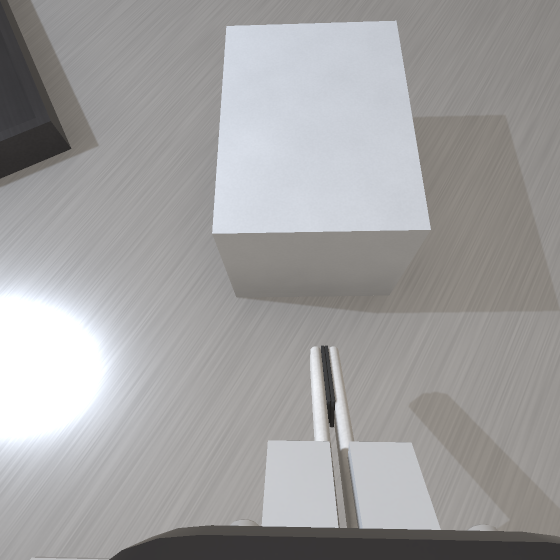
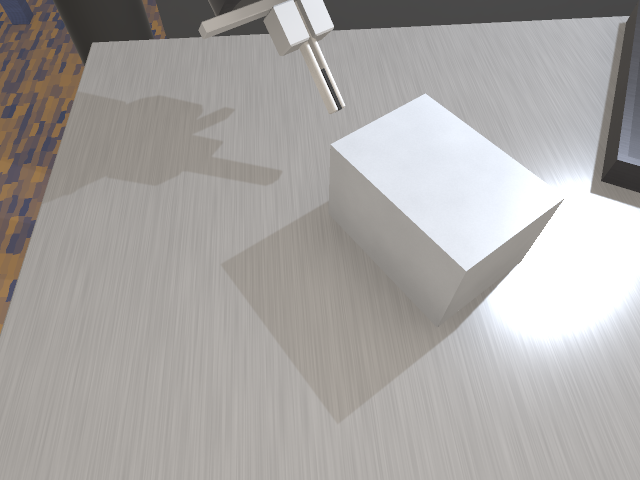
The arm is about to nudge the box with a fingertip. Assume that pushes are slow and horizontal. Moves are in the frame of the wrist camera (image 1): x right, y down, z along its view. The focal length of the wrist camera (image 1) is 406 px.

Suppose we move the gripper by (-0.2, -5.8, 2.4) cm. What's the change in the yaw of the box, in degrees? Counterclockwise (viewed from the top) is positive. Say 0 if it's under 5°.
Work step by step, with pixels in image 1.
The push goes from (323, 357) to (311, 194).
In image 1, it goes mostly up.
The center of mass is at (311, 167). Projected to the push's height, it's at (312, 150).
The push's line passes through the center of mass.
Pushing up, through the center of mass, slides it with almost no turn.
Answer: 0
